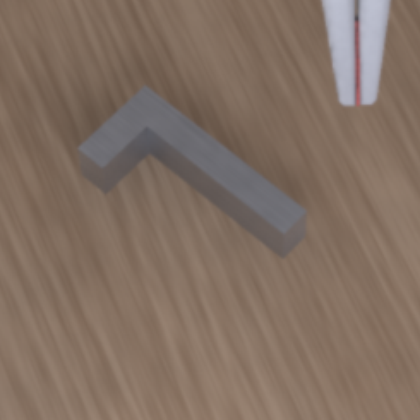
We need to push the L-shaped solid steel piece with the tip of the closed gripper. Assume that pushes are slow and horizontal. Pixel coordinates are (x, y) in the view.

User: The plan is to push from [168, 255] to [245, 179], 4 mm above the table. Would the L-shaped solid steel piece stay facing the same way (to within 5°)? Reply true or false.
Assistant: false
